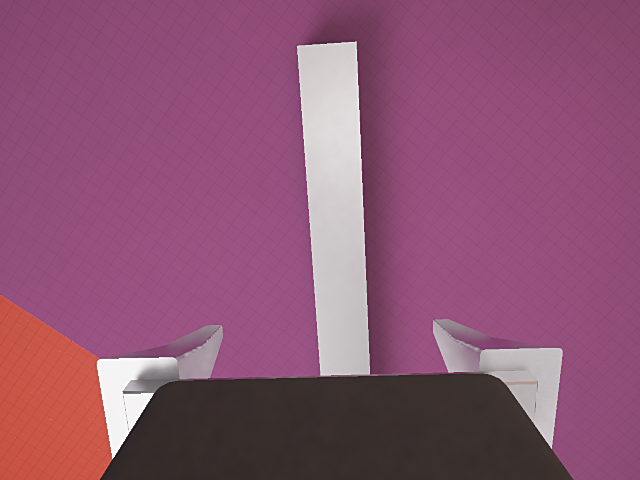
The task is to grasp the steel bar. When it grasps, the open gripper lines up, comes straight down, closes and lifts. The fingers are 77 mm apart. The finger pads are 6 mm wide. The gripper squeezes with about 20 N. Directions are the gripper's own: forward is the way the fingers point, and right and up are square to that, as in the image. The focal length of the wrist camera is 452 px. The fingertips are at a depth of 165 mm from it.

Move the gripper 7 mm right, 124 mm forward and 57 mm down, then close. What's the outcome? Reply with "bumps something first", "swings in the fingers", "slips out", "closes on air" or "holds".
swings in the fingers

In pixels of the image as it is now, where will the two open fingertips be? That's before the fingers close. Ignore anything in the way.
(279, 327) and (395, 324)

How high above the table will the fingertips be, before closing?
14 mm

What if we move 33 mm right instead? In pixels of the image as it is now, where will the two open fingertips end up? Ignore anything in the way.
(313, 328) and (524, 323)

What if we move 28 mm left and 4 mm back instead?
(143, 338) and (358, 332)

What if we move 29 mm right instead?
(300, 329) and (511, 323)

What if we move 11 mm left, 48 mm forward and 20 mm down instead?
(223, 324) and (384, 320)

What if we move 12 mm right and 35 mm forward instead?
(266, 295) and (441, 291)

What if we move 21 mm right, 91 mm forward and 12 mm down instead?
(294, 279) and (430, 275)

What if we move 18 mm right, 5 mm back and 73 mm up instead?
(256, 122) and (502, 115)
